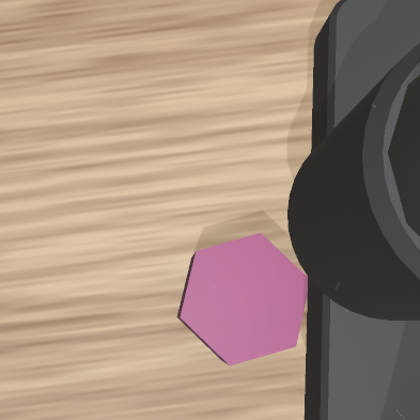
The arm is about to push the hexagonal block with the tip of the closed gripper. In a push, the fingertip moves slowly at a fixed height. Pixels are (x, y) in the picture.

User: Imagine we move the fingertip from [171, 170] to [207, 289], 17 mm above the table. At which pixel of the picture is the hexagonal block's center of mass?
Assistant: [240, 299]

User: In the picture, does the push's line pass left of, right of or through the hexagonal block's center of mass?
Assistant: Left of it

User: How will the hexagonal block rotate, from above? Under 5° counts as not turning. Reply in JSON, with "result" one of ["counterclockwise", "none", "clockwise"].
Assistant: {"result": "counterclockwise"}
